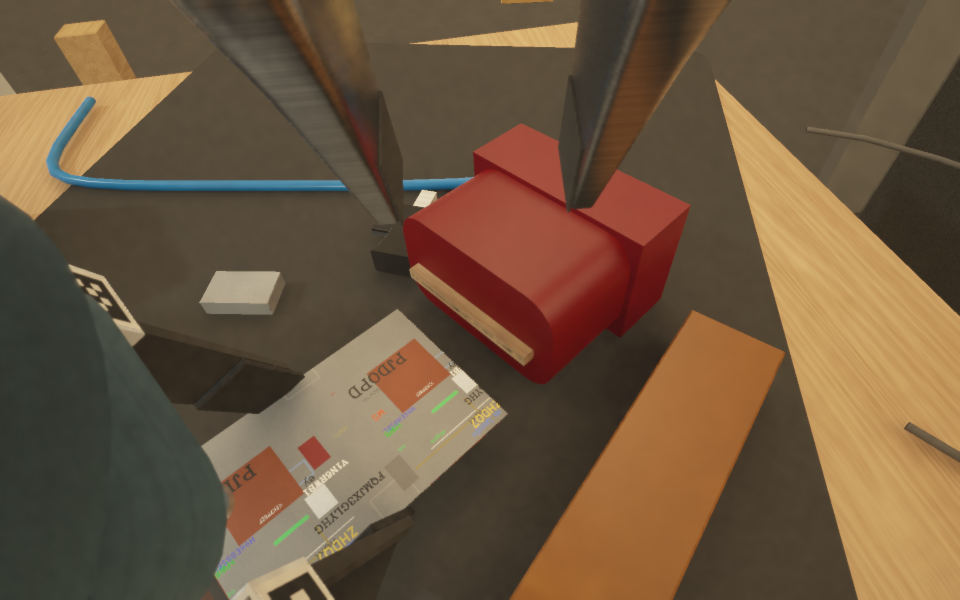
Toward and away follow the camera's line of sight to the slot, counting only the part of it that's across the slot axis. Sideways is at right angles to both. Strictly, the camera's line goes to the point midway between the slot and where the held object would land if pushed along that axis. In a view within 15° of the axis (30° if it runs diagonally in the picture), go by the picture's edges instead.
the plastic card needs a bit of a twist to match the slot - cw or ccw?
ccw
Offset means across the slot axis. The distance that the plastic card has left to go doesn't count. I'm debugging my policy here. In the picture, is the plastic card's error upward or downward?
Downward
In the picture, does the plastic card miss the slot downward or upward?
It misses downward in the picture.
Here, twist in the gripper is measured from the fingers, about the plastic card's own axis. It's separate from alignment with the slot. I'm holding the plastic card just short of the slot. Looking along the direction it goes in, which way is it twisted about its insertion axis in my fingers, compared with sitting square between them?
Counterclockwise
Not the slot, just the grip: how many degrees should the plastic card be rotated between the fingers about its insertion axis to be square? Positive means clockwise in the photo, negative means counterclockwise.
9°
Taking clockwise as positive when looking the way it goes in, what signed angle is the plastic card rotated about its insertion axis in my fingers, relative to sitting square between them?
-9°
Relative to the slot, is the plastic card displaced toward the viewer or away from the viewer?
Toward the viewer
